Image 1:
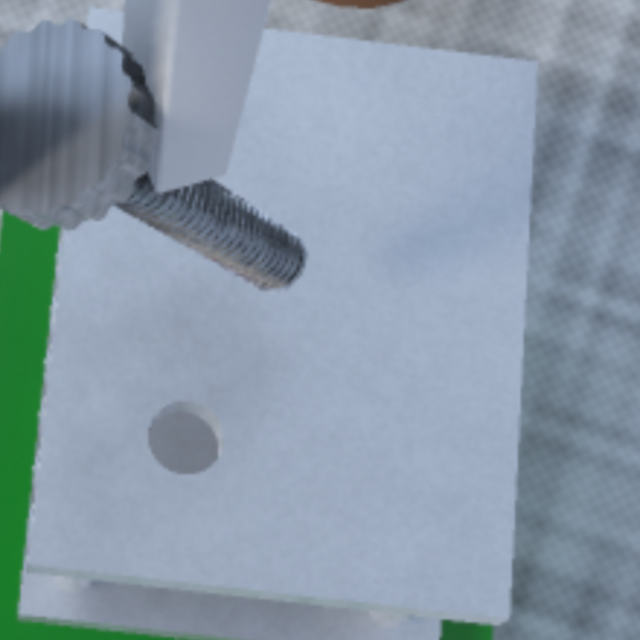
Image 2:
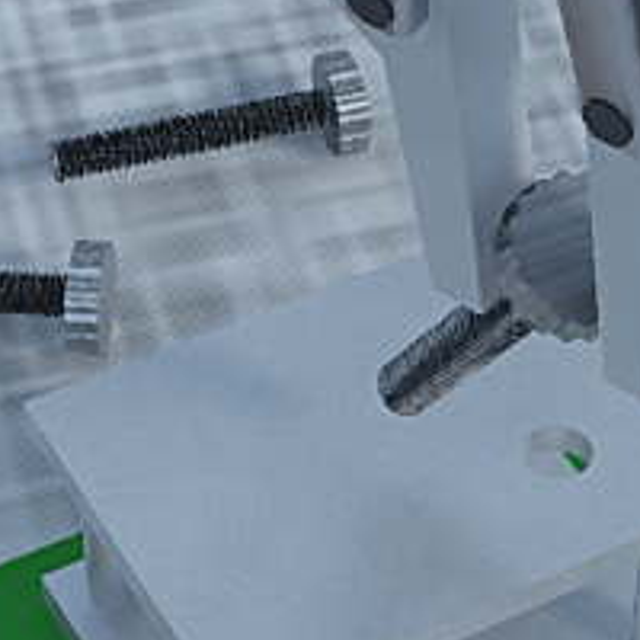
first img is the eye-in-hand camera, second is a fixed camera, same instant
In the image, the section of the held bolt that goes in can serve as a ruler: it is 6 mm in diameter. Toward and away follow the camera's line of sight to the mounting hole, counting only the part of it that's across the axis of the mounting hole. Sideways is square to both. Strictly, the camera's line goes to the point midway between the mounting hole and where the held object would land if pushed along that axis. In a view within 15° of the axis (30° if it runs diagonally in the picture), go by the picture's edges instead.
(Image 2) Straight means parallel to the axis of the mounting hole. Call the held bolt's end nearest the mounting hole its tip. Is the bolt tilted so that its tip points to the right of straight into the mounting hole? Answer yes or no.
no

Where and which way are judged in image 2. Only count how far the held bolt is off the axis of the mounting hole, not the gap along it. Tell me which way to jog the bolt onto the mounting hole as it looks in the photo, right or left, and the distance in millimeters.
Right, 15 millimeters

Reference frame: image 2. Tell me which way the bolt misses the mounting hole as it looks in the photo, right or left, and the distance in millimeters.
Left, 15 millimeters

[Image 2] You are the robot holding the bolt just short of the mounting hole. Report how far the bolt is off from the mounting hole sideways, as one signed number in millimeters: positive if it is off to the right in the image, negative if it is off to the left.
-15 mm

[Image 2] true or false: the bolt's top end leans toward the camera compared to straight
true

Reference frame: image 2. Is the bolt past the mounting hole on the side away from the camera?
No

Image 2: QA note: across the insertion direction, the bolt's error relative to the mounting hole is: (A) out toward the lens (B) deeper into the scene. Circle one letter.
A
